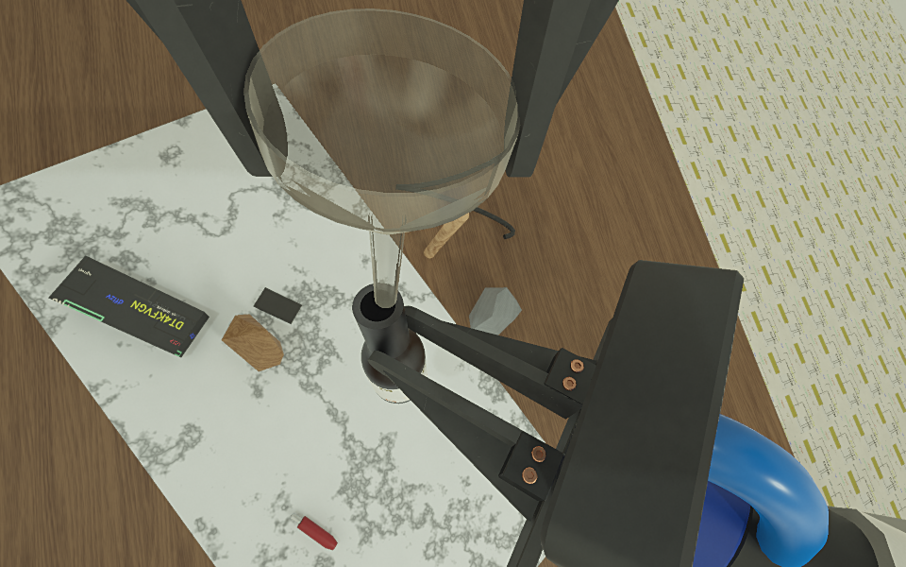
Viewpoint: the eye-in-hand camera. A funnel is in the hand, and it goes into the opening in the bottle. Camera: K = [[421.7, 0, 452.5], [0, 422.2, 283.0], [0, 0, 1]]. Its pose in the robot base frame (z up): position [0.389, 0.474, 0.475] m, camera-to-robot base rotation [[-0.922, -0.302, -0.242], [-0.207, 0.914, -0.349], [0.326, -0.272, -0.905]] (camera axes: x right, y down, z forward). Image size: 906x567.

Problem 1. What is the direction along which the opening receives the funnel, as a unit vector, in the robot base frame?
[-0.33, 0.12, -0.94]
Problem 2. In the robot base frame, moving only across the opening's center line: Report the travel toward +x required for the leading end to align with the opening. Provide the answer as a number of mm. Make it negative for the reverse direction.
+2.2
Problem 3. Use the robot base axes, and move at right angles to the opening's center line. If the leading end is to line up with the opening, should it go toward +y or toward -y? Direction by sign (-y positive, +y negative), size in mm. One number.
-3.2
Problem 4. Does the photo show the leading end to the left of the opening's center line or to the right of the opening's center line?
right
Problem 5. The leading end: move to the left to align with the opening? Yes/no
yes
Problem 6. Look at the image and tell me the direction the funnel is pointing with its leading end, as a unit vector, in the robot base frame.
[-0.21, 0.15, -0.97]
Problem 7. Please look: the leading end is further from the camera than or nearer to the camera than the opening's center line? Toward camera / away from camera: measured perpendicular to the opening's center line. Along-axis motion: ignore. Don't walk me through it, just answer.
further
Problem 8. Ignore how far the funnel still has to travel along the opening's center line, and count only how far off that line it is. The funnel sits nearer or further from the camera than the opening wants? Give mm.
Further, 1.7 mm.
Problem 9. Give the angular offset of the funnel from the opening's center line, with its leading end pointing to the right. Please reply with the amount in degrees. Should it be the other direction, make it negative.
-6.6
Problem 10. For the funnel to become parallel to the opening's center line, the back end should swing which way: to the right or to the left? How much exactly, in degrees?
6.6° left
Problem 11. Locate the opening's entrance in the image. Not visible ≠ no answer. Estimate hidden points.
(377, 305)
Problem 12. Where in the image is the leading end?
(385, 298)
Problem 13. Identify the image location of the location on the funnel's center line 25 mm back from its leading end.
(386, 264)
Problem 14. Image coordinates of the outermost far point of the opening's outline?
(373, 290)
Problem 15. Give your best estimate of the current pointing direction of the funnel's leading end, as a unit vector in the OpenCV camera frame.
[-0.15, 0.47, 0.87]
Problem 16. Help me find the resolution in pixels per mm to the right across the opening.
2.7
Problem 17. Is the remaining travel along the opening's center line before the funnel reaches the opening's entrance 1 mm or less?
yes
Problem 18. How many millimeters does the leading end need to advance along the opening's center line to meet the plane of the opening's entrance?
0.7 mm
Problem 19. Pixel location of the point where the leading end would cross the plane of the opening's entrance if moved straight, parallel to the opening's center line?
(385, 298)
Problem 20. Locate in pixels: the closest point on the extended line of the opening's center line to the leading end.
(377, 304)
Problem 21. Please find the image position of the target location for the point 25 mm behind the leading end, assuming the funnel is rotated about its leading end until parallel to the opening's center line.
(377, 264)
